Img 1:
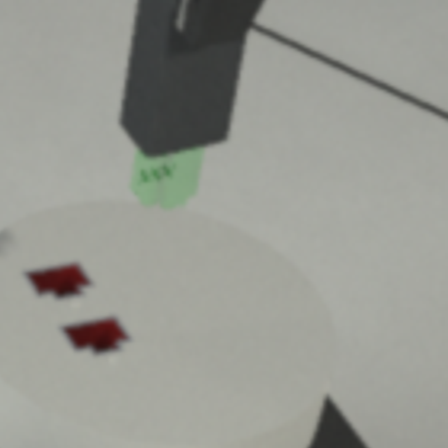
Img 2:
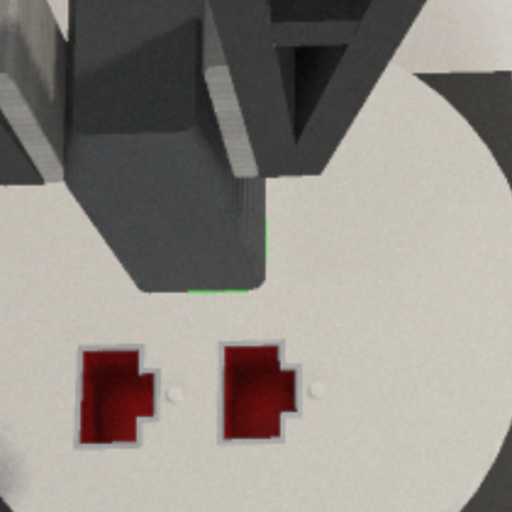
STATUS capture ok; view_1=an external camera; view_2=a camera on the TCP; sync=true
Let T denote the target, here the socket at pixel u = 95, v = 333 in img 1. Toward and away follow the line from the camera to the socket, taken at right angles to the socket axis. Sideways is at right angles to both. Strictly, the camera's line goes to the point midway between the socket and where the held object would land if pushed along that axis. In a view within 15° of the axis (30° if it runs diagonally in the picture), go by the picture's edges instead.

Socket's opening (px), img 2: [251, 391]
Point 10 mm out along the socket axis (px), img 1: [103, 297]
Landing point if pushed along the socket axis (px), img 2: [248, 326]
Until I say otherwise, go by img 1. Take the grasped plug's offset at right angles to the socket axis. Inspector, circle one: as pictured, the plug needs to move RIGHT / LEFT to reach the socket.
Left
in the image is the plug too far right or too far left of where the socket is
too far right
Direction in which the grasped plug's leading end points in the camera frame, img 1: [-0.01, 0.70, 0.71]
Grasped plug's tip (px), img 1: [162, 192]
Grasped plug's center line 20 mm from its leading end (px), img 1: [176, 112]
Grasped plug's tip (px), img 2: [218, 242]
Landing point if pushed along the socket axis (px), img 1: [132, 325]
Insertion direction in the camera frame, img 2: [0.00, 0.34, 0.94]
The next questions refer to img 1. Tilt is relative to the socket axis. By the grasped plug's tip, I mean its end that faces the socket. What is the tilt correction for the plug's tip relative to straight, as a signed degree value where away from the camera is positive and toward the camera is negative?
-2°
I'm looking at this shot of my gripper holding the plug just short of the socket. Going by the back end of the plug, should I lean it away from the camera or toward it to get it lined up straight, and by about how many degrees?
Away from the camera, 2°
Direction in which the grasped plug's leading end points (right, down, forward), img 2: [-0.01, 0.29, 0.96]
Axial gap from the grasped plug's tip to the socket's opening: 35.2 mm
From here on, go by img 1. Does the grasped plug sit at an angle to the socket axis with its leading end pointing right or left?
Right
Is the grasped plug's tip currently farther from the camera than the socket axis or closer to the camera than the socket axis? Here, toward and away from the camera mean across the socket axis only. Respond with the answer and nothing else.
Farther
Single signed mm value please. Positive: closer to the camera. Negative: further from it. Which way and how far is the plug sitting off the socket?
-5.3
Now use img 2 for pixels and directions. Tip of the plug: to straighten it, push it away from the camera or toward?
Toward
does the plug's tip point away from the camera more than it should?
yes
